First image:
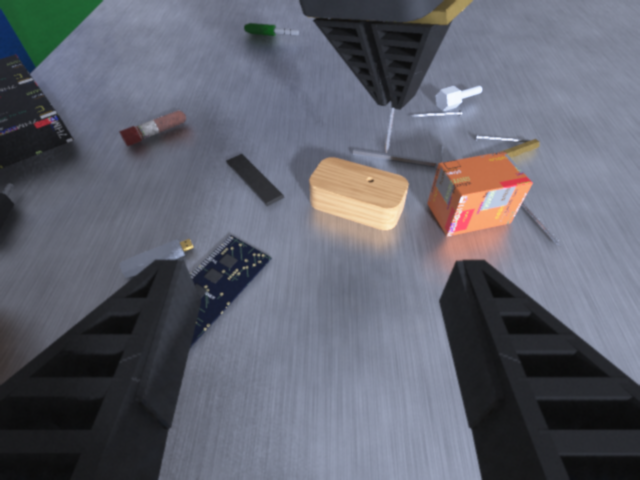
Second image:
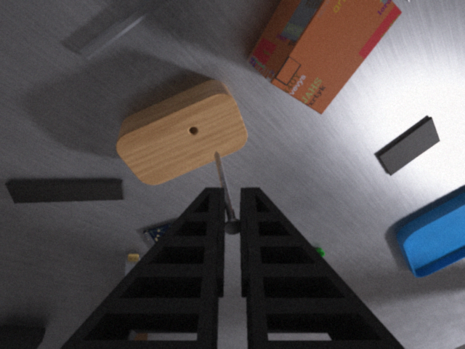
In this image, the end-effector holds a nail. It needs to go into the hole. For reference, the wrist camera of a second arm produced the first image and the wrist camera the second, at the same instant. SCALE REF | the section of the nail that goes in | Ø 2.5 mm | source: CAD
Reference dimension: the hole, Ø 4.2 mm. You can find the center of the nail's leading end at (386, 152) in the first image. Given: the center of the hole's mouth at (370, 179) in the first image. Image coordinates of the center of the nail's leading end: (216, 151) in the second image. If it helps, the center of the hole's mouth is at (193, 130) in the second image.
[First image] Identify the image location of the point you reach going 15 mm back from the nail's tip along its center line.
(389, 132)
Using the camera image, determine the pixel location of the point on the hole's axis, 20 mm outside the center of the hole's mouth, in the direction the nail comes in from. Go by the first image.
(372, 157)
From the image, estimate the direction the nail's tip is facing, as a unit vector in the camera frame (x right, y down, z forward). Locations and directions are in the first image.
[0.00, 0.70, 0.72]
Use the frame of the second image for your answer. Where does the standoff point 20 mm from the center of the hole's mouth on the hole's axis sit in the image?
(197, 151)
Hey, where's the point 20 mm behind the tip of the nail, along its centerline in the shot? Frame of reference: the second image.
(221, 176)
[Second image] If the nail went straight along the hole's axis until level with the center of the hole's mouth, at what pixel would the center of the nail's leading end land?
(208, 124)
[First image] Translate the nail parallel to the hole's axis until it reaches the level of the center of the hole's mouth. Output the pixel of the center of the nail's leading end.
(381, 183)
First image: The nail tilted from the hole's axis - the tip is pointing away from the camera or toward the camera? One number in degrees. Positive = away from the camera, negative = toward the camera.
-5.0
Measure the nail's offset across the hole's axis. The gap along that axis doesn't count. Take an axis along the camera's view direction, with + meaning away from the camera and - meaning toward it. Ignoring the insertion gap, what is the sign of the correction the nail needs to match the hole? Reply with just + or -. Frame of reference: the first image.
+
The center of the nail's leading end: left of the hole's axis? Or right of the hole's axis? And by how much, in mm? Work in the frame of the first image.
8.2 mm right
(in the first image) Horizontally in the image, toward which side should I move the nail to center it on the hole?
The left.
